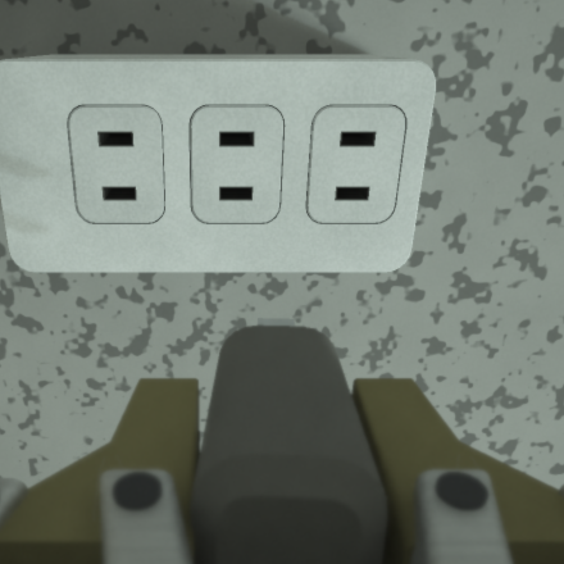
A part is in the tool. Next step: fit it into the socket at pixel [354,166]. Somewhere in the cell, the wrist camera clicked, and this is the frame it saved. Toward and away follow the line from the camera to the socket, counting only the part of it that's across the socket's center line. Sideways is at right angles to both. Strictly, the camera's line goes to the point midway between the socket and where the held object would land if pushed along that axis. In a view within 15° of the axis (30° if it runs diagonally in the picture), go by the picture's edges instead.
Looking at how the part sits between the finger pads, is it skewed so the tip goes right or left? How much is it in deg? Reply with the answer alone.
right, 4 deg

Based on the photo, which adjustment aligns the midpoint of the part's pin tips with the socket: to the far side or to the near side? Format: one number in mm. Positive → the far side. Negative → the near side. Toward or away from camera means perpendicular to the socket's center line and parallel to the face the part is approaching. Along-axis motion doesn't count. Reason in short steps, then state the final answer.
Tip at (274, 356), socket at (354, 166)
Gap along the axis ≈ 56.6 mm
Pushed straight in, it lands at (255, 258)
Its miss has a component of 31.5 px to the far side
Scale that way ≈ 3.89 px/mm
Offset = 31.5 / 3.89 = 8.1 mm
Answer: -8.1

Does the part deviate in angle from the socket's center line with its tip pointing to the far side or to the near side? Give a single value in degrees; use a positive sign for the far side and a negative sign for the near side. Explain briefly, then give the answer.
If it were straight, the part would be seen about 27° from end-on
It's seen about 20° from end-on
Its tail end leans 27 - 20 = 7° to the near side, so its tip points to the far side
Answer: 7
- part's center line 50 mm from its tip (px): (282, 516)
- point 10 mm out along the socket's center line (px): (363, 174)
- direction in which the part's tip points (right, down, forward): [0.07, -0.36, 0.93]
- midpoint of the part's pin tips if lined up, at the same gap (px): (424, 230)
